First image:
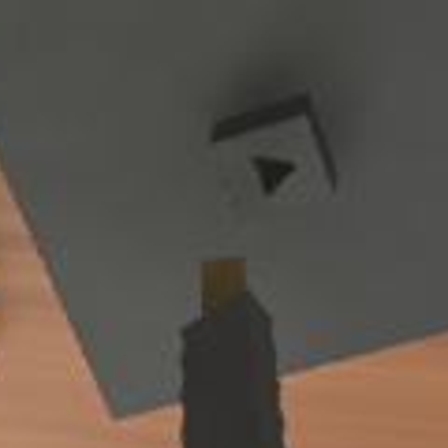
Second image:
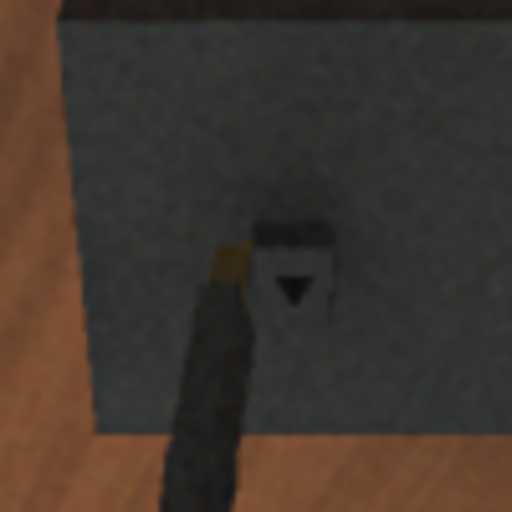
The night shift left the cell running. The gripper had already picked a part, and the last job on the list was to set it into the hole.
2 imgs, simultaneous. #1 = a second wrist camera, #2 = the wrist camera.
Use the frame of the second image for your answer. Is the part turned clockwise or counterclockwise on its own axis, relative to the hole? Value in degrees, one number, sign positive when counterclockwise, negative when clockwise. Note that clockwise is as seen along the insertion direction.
15
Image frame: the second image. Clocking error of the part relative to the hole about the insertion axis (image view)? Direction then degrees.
CCW 15 deg
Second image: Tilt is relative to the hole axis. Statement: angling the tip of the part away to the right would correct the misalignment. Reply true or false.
false
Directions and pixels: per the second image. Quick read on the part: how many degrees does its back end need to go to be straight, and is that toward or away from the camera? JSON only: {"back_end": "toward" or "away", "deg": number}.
{"back_end": "toward", "deg": 6}
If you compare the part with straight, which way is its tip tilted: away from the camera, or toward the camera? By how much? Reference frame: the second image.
Toward the camera, 6 degrees
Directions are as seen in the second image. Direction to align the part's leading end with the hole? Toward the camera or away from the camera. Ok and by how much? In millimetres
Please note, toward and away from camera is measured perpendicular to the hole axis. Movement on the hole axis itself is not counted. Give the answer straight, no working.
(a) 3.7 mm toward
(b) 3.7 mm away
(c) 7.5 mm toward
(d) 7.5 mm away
d
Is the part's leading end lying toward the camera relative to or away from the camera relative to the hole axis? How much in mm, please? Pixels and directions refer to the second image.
7.5 mm toward
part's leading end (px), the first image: (223, 268)
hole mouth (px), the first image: (272, 173)
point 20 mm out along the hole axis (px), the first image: (259, 254)
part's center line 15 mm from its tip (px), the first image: (227, 342)
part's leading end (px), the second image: (237, 252)
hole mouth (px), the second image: (294, 288)
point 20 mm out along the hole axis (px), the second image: (296, 375)
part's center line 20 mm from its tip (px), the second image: (220, 356)
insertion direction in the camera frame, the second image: [0.00, -0.64, 0.77]
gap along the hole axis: 4.9 mm
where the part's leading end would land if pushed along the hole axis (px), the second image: (238, 233)
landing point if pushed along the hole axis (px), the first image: (227, 249)
